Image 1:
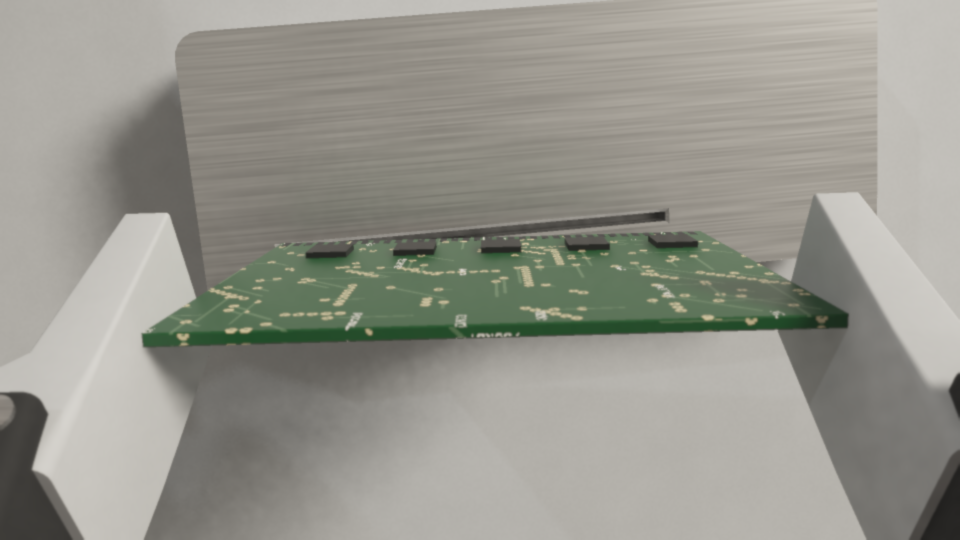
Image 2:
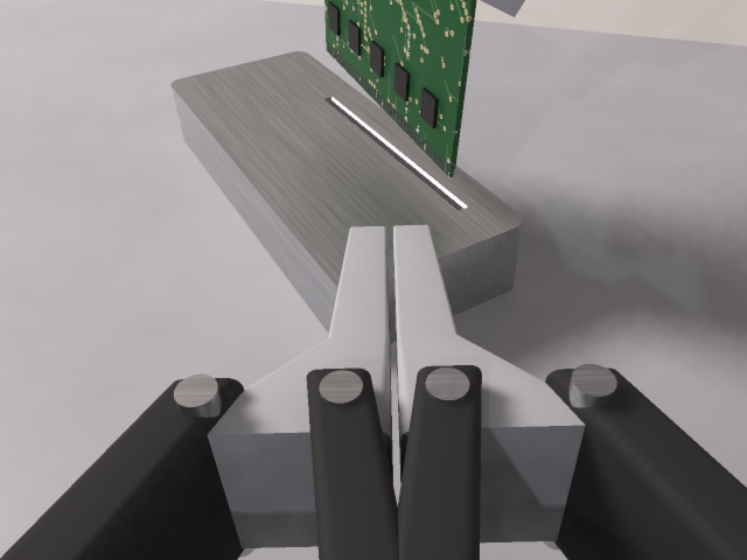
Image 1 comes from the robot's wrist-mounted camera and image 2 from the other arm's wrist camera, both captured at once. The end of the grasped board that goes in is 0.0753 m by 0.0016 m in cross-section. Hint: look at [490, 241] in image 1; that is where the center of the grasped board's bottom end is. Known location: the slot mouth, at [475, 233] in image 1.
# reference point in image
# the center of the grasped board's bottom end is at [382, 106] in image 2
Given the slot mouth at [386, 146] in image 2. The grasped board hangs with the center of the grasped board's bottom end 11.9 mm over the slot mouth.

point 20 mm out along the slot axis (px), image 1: [484, 248]
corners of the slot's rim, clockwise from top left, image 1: [285, 246], [659, 212], [660, 221], [286, 256]
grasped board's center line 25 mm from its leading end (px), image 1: [491, 266]
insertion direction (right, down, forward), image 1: [-0.08, -0.17, 0.98]
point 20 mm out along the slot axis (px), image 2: [385, 81]
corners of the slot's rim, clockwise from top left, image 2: [327, 100], [333, 99], [461, 204], [455, 206]
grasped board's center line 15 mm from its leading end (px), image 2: [384, 56]
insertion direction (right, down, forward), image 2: [0.02, 0.76, 0.65]
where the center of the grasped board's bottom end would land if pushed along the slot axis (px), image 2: [383, 143]
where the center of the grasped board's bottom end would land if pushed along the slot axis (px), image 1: [484, 233]

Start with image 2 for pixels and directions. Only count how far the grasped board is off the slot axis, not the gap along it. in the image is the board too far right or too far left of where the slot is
too far left

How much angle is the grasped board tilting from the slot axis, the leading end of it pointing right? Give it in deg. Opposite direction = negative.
-3

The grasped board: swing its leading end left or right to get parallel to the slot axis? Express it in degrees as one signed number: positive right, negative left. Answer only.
3

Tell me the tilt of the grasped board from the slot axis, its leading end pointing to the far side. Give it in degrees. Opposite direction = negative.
4

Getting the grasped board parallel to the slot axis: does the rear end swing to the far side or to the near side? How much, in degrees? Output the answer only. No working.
4° to the far side

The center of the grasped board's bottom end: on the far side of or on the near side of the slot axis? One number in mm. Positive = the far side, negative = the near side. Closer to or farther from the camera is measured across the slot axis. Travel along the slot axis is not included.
2

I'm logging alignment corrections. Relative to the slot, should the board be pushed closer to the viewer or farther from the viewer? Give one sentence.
It should be pushed closer to the viewer.

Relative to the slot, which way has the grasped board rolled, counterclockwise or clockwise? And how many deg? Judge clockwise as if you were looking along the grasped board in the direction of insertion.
3° clockwise

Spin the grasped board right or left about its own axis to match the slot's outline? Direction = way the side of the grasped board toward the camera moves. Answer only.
right
